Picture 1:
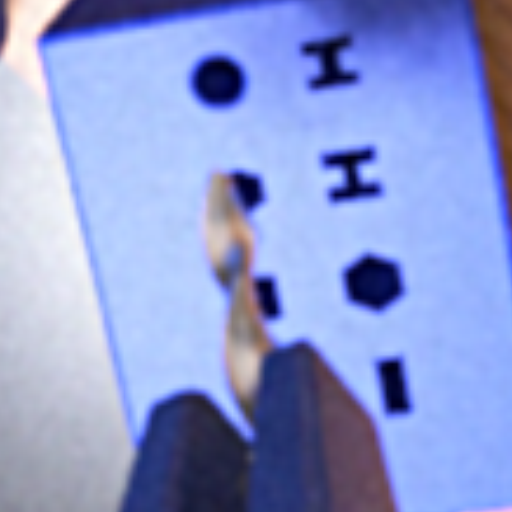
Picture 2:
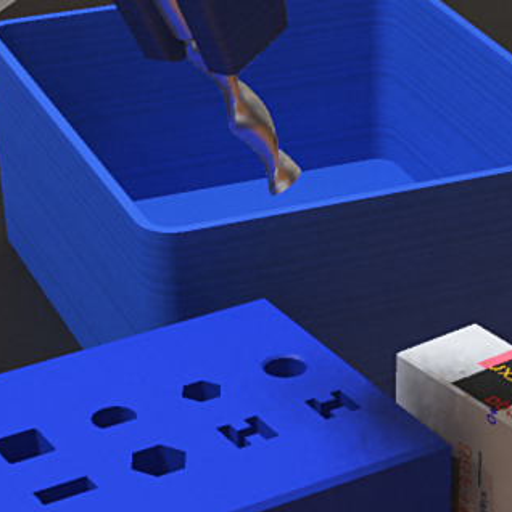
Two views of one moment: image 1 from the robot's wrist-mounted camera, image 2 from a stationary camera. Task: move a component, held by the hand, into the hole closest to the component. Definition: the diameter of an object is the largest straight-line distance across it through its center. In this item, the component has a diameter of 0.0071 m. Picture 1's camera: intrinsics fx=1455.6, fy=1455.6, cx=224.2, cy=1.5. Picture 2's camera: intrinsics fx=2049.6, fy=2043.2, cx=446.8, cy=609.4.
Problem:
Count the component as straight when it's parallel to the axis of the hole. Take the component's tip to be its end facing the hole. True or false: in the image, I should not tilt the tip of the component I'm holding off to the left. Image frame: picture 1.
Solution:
True
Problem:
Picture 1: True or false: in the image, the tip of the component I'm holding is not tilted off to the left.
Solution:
False
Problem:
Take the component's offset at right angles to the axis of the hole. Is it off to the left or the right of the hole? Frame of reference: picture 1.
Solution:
right
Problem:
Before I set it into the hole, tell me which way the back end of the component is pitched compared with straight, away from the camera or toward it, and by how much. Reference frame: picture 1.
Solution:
Away from the camera by 23°
